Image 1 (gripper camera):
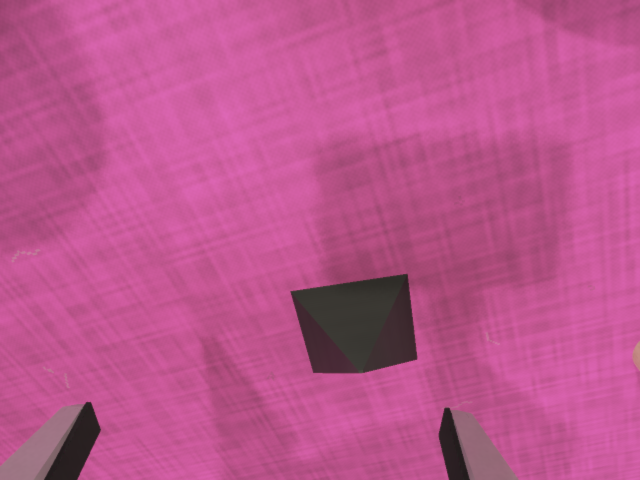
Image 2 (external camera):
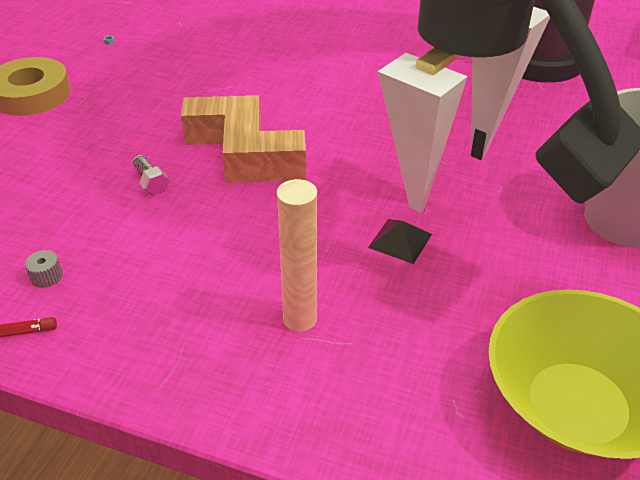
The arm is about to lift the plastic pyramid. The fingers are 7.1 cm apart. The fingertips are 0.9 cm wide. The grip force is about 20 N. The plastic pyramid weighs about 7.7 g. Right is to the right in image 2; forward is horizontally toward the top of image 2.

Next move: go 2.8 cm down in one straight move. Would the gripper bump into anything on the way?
No.
